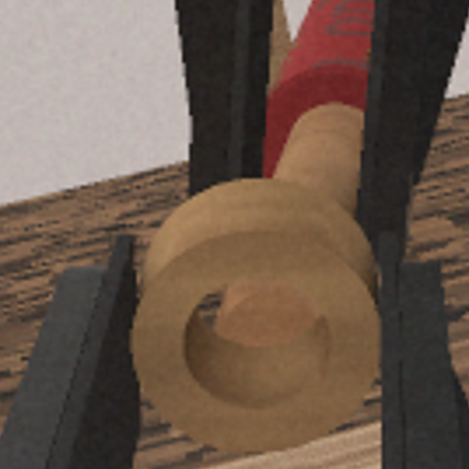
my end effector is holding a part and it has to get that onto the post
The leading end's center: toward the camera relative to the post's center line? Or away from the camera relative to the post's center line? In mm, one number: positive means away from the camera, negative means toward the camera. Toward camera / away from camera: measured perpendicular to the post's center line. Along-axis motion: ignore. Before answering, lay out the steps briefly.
Leading end at (260, 284), post at (272, 339)
Gap along the axis ≈ 5.9 mm
Pushed straight on, it lands at (272, 252)
Its miss has a component of 81.9 px toward the camera
Scale that way ≈ 11.59 px/mm
Offset = 81.9 / 11.59 = 7.1 mm
So: -7.1
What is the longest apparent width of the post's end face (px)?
103 px
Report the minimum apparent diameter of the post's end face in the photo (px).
93 px
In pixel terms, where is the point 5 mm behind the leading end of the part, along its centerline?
(258, 316)
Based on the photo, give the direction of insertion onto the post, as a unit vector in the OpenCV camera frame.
[0.07, -0.25, 0.97]
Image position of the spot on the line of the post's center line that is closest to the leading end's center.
(261, 374)
